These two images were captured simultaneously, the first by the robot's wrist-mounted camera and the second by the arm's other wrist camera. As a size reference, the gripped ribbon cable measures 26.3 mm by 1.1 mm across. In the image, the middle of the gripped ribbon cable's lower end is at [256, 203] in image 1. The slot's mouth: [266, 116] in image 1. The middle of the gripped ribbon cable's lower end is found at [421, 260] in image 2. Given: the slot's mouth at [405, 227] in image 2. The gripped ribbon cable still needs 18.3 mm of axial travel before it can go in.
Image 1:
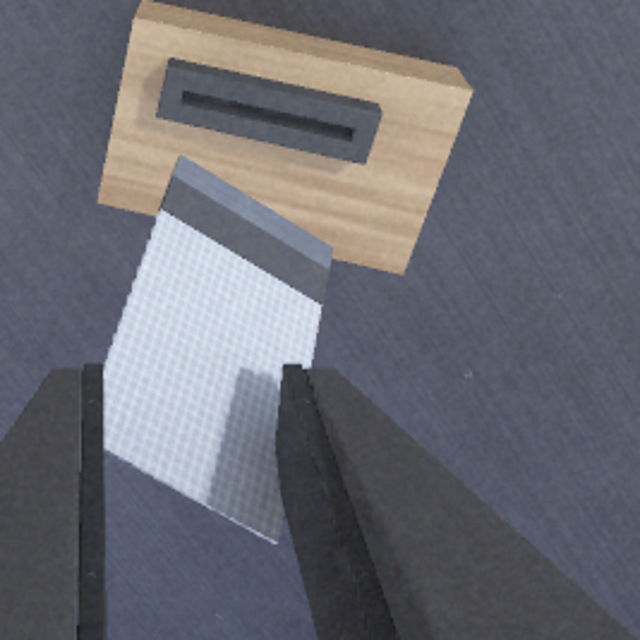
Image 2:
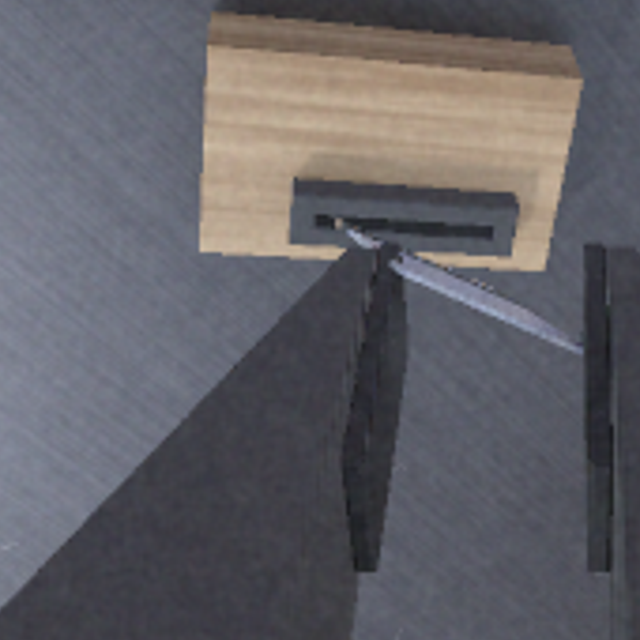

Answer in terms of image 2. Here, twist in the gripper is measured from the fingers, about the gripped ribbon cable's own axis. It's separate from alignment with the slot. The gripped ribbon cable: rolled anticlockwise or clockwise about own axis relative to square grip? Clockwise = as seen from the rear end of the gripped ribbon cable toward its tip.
Clockwise
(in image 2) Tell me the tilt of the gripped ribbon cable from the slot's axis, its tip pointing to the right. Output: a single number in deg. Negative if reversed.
-11
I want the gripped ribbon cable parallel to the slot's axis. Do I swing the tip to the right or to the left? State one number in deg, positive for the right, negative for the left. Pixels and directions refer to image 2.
11
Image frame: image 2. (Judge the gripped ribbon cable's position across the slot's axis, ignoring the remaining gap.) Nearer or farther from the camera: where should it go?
farther
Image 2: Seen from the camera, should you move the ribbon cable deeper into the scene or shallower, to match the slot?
Deeper
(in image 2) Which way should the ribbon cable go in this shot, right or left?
It should go left.
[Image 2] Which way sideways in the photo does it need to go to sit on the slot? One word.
left
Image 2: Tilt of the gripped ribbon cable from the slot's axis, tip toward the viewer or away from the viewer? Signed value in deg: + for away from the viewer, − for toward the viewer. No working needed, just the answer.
23
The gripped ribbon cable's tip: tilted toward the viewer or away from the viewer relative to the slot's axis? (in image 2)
Away
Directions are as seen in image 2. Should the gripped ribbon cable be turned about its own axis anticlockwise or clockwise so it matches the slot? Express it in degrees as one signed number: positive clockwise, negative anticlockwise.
-23
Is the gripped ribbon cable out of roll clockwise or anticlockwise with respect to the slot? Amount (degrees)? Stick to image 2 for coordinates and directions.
23° clockwise
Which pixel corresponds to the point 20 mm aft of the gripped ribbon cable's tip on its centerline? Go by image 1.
[224, 322]
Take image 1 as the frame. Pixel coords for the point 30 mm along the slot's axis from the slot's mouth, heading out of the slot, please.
[270, 203]
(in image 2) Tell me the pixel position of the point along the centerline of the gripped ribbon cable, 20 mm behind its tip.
[457, 284]
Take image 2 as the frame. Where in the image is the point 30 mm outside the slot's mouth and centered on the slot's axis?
[421, 347]
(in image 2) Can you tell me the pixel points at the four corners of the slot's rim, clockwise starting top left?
[314, 215], [495, 227], [493, 239], [313, 228]
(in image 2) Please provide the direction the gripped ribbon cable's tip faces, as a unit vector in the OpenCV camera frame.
[-0.32, -0.16, 0.93]
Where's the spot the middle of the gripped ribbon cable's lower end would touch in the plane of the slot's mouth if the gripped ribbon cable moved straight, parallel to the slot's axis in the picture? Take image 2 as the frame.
[411, 192]
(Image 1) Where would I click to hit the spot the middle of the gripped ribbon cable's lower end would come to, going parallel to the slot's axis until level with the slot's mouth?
[255, 151]
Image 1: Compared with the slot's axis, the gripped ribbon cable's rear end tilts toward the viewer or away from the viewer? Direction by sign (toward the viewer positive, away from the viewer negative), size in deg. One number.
-23
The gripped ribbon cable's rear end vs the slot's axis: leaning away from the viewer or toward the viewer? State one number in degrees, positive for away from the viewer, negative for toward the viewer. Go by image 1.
23
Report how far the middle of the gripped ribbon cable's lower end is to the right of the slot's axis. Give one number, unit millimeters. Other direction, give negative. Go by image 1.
-1.9
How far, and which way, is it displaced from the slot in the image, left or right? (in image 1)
1.9 mm left
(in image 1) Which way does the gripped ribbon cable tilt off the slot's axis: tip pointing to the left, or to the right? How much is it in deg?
12° right
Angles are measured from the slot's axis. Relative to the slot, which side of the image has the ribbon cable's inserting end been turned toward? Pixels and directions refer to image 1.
Right
